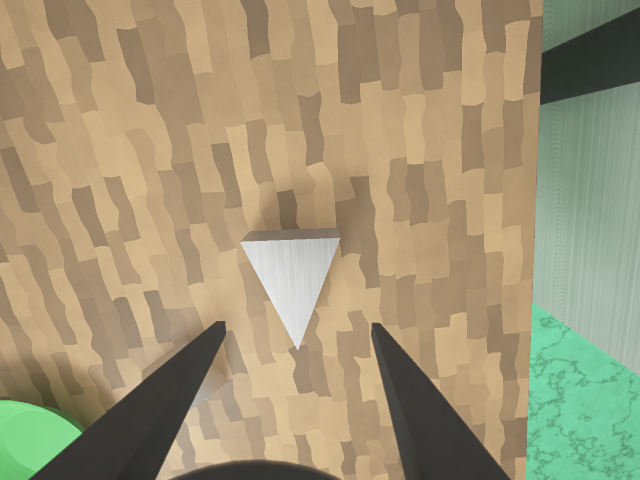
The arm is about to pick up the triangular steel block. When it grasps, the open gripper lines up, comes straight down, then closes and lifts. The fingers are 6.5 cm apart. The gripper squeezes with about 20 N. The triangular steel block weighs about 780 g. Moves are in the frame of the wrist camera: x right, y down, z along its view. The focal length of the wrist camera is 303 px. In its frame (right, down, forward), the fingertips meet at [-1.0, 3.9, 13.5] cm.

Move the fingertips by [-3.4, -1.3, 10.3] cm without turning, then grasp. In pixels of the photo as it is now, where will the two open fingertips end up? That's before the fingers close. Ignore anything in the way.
[223, 273] and [306, 274]

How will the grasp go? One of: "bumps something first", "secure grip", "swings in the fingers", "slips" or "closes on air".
bumps something first
